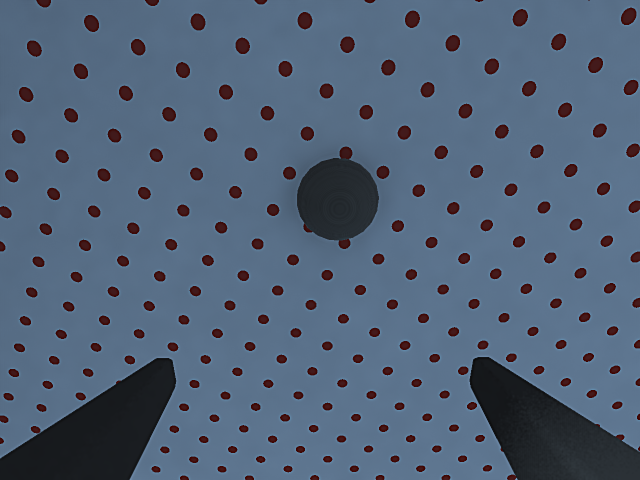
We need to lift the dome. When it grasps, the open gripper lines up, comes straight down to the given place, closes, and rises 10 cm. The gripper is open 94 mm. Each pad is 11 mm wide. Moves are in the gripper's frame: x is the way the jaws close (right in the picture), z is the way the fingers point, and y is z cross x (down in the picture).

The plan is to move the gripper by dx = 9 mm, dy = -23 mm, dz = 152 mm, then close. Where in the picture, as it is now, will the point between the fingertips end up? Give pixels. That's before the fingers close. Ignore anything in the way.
(333, 201)

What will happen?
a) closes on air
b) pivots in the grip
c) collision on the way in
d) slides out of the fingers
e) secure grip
e

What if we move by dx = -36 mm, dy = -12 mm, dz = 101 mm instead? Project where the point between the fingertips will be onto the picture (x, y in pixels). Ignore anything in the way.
(261, 236)

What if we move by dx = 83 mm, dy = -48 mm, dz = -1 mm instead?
(635, 222)

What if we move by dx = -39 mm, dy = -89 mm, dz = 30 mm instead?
(198, 76)

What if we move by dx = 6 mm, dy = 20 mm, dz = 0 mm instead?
(339, 419)
